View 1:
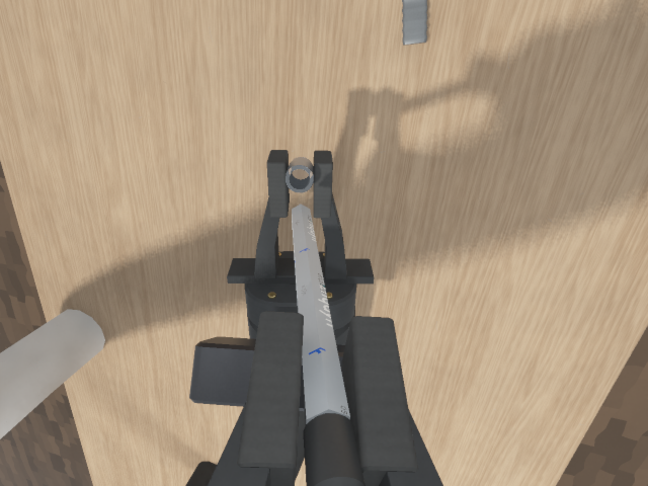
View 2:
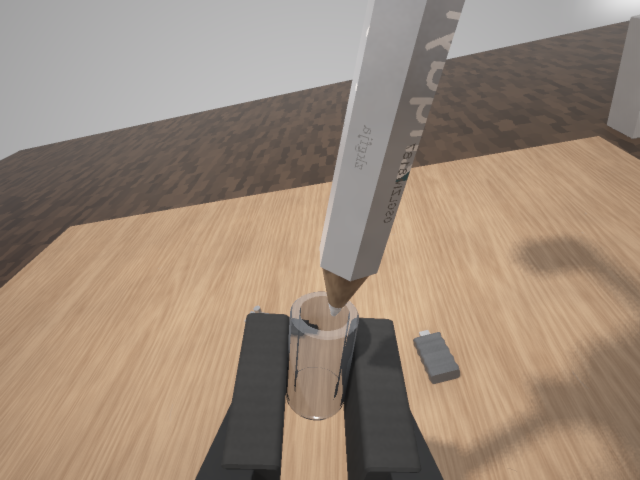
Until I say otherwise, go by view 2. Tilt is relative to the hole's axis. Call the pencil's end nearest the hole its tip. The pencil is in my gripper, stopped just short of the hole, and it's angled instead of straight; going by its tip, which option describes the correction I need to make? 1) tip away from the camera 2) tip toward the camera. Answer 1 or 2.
2
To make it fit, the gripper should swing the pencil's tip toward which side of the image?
Right
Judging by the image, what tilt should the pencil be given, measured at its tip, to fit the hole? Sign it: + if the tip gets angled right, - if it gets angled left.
5°
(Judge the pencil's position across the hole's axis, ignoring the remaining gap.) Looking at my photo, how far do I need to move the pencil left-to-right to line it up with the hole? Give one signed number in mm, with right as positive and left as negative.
-1.7 mm
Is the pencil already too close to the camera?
Yes
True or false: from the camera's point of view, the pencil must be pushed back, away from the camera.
True
